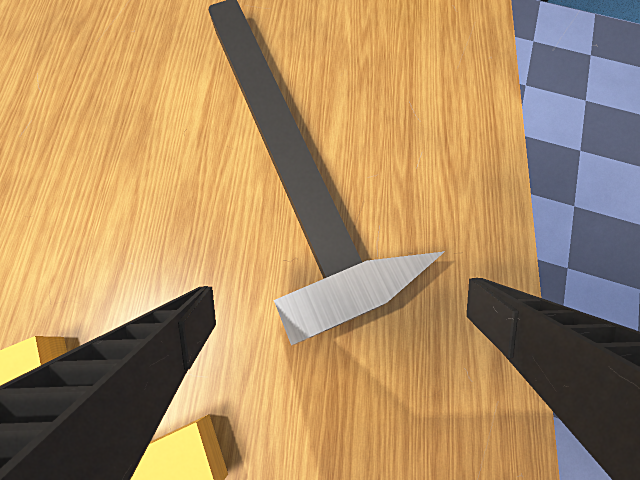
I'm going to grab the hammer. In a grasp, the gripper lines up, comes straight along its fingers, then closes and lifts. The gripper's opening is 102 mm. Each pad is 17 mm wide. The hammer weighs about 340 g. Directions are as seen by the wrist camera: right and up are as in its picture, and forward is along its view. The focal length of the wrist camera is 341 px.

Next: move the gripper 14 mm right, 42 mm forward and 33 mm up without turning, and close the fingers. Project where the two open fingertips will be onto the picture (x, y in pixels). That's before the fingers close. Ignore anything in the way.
(266, 226) and (459, 221)

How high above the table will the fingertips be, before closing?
23 mm

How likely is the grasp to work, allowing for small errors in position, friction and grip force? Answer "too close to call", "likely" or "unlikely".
unlikely

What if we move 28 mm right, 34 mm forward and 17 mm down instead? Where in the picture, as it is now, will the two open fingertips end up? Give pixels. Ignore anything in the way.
(291, 327) and (493, 320)

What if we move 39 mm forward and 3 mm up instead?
(238, 285) and (434, 279)

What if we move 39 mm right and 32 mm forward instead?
(314, 292) and (517, 286)

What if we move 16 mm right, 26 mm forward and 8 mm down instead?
(265, 311) and (477, 304)

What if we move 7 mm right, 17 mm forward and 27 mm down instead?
(240, 358) and (465, 350)

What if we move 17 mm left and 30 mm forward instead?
(198, 293) and (406, 287)
